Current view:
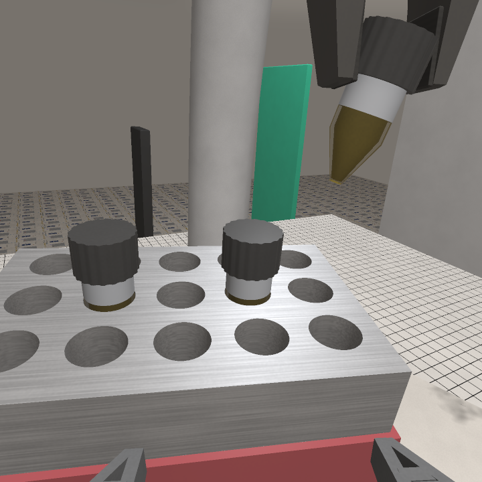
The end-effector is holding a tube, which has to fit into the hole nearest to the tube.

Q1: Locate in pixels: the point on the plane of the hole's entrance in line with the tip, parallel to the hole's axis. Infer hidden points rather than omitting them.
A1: (314, 296)
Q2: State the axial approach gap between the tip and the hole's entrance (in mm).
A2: 44.1
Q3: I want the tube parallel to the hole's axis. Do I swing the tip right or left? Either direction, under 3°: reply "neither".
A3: Right
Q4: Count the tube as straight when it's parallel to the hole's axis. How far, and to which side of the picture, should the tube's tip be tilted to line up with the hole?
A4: 13° to the right
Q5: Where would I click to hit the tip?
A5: (335, 181)
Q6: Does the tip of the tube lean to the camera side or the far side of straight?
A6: It leans to the camera side, by 6°.
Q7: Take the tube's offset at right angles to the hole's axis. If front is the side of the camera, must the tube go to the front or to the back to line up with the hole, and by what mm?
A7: To the back, 3.9 mm.
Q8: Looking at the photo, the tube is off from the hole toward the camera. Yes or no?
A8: Yes
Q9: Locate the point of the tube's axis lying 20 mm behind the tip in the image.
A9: (362, 120)
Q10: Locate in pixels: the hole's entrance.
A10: (310, 289)
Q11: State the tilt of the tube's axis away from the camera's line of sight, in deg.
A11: 82
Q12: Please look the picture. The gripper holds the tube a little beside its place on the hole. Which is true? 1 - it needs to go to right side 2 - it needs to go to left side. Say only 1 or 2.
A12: 2
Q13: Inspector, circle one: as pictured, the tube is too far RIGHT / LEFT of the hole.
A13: Right
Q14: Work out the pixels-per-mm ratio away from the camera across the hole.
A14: 1.4
